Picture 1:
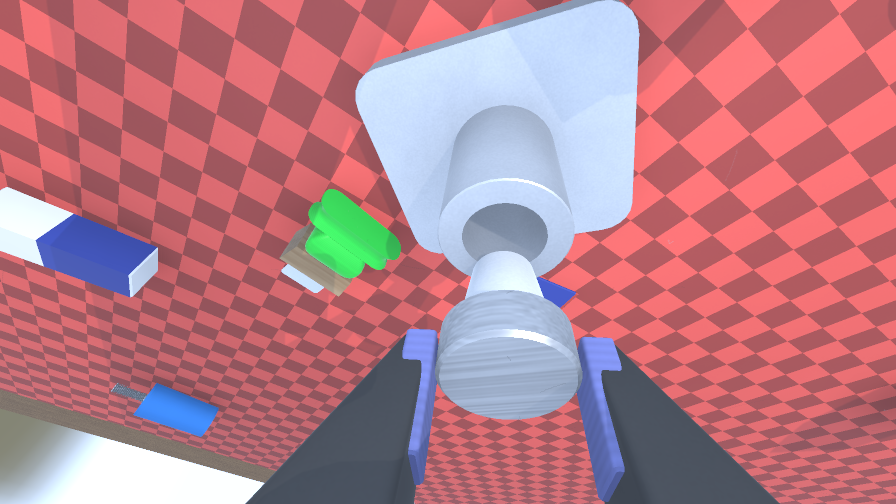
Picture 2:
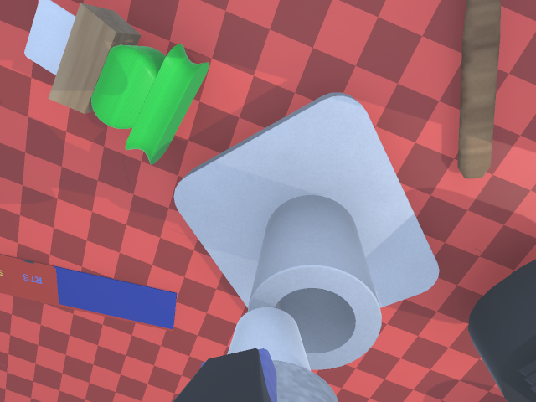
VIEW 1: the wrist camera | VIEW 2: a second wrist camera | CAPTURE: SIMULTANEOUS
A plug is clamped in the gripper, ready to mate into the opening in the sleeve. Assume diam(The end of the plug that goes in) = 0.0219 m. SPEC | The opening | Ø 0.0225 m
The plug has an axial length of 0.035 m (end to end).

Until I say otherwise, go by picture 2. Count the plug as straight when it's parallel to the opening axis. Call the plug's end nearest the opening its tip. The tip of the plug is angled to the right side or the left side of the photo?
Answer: It is angled to the left side.
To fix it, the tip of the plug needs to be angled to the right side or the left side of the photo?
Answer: It needs to be angled to the right side.
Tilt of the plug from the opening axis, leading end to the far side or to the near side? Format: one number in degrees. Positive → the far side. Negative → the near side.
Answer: 1
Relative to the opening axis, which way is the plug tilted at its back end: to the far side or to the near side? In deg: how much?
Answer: near side, 1°
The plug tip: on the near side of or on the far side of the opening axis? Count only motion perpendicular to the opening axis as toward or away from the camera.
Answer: far side
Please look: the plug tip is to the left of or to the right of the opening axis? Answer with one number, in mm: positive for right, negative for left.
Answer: -12.3
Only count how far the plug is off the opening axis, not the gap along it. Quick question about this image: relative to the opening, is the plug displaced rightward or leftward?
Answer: It's displaced leftward.
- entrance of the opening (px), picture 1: (504, 238)
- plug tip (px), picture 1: (502, 275)
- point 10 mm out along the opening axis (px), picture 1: (504, 264)
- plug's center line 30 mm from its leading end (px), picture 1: (506, 362)
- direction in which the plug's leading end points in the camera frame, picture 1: [0.09, -0.59, 0.80]
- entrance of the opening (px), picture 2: (313, 322)
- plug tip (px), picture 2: (266, 332)
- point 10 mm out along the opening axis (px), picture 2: (314, 352)
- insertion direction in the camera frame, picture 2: [0.10, -0.38, 0.92]
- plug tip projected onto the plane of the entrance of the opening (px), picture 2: (267, 330)
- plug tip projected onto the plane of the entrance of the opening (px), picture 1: (502, 272)
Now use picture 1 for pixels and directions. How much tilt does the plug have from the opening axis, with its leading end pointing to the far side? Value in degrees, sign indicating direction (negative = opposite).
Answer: 6
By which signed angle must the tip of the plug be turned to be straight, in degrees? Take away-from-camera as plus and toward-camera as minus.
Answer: -6°
